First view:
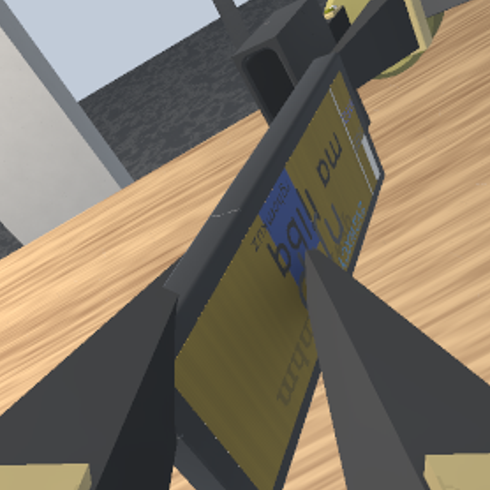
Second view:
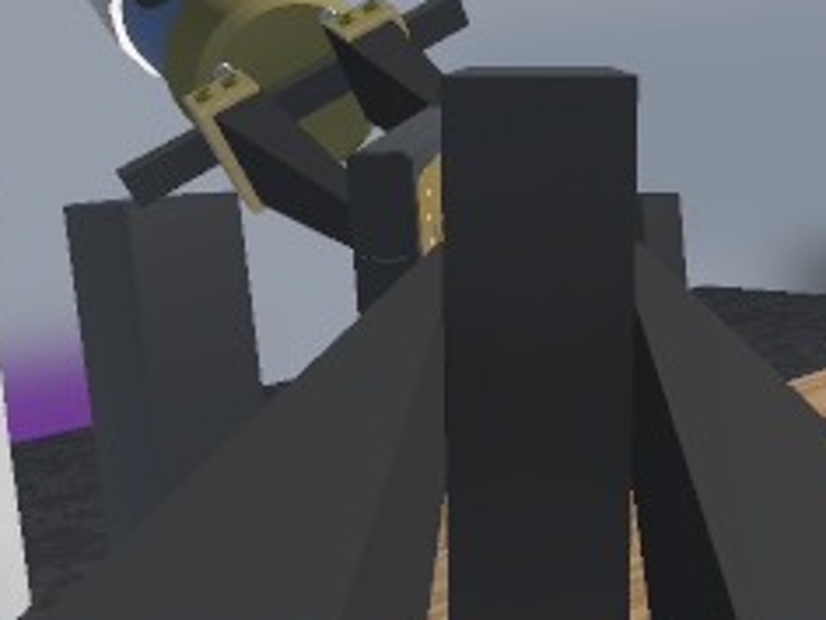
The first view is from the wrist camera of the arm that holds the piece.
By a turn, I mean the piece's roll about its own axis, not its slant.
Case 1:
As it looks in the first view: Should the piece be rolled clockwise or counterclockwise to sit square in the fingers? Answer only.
Clockwise
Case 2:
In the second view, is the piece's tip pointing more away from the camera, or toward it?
Toward
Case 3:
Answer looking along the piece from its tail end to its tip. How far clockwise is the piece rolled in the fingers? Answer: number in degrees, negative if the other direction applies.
-27
